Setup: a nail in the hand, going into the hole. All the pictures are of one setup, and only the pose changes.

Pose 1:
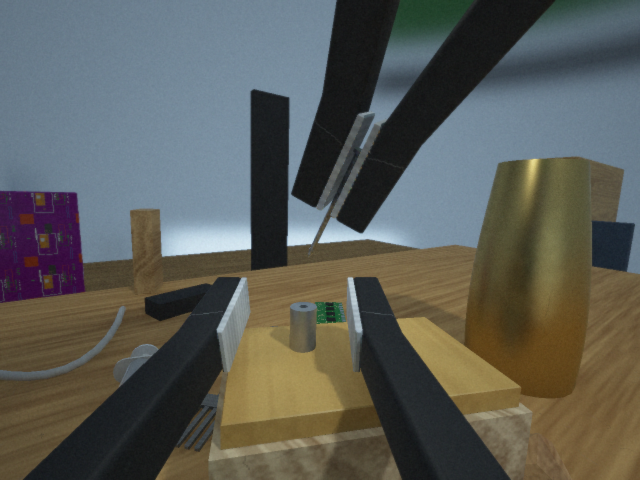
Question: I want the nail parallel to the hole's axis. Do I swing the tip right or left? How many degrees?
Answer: 20° right
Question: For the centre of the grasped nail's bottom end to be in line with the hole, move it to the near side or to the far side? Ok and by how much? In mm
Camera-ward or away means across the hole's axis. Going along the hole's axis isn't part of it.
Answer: 1.2 mm to the near side
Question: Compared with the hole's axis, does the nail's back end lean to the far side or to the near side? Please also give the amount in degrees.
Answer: 25° to the near side

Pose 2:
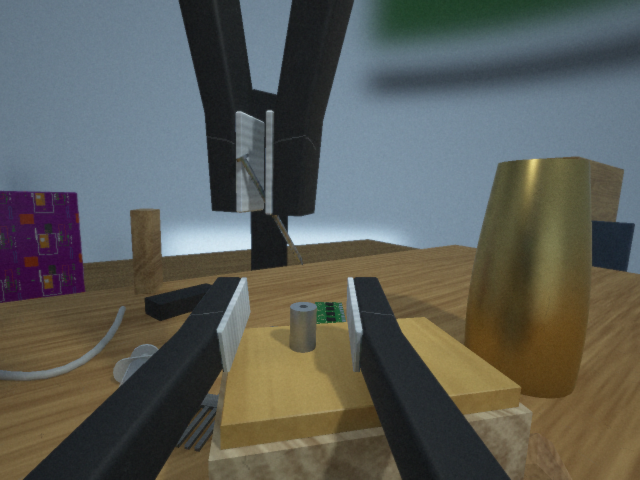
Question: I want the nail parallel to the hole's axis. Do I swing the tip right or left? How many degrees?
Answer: 27° left
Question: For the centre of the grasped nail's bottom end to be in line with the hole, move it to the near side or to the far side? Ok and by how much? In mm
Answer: 0.7 mm to the far side
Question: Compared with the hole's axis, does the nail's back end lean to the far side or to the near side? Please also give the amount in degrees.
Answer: 18° to the near side

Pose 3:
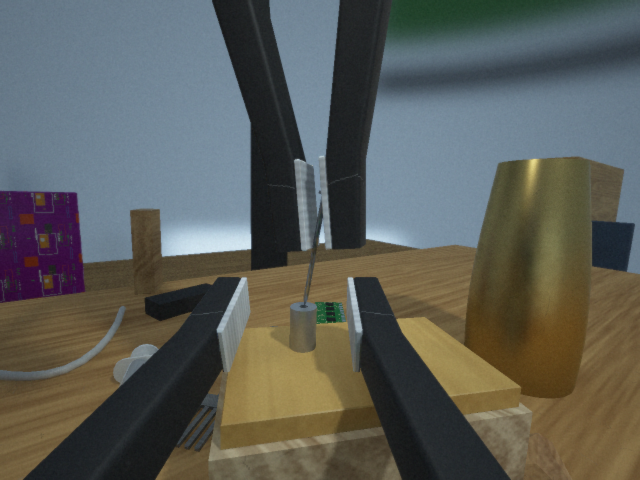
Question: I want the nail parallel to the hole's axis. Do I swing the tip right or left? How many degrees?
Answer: 8° right
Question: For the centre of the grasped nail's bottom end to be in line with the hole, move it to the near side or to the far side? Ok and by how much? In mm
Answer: 1.0 mm to the near side
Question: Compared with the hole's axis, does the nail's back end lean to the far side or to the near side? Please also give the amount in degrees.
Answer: 6° to the near side

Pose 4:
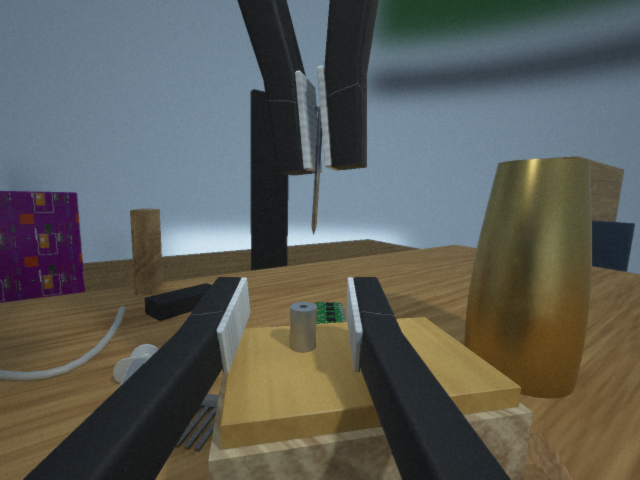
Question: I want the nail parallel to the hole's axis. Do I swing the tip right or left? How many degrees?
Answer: 2° right
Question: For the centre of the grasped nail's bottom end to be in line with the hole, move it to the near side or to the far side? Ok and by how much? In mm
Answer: 0.8 mm to the far side
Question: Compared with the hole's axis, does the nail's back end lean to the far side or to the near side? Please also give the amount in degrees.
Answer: 1° to the near side

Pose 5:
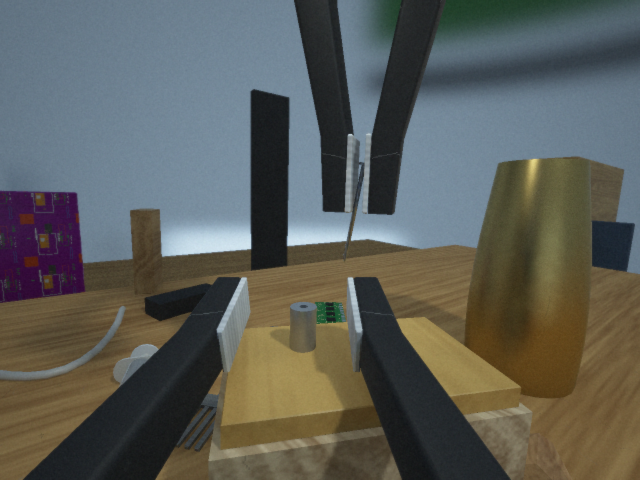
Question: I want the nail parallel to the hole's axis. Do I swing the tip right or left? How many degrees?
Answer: 9° right
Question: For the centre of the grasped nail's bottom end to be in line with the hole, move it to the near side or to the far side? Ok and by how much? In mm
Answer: 22.1 mm to the near side
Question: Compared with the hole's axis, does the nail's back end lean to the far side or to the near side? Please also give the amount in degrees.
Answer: 3° to the near side

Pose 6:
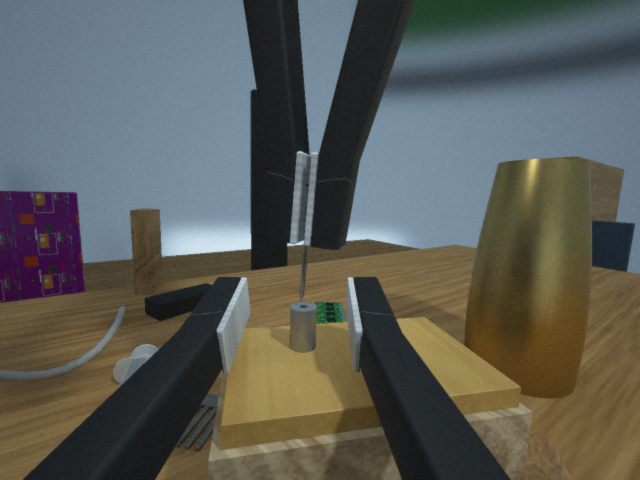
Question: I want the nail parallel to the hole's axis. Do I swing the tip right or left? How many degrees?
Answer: 4° right
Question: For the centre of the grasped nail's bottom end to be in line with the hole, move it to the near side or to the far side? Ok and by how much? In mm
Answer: 0.4 mm to the far side
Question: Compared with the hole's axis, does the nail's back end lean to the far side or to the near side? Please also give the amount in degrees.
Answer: 1° to the near side

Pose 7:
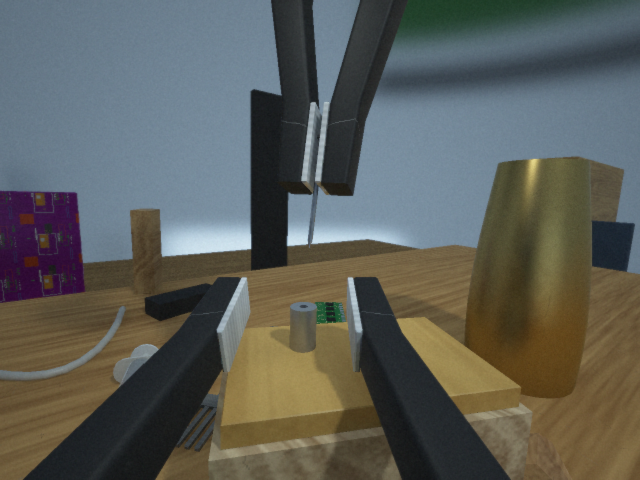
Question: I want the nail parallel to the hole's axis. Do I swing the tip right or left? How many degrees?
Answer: 5° right
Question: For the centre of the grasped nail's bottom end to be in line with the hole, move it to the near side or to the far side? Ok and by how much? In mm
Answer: 0.5 mm to the near side
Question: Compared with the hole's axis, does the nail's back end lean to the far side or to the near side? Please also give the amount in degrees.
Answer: 16° to the far side

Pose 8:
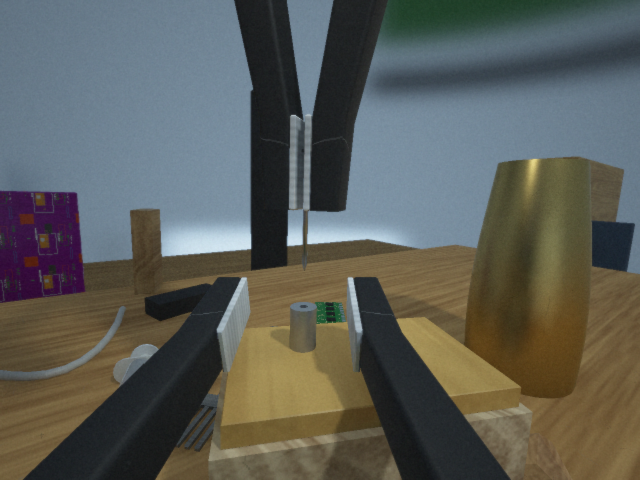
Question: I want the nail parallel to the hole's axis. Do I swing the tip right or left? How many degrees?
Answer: 0°
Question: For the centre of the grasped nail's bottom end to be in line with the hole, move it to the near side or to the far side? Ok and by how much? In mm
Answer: 0.0 mm
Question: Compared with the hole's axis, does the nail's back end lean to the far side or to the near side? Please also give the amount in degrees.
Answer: 0°
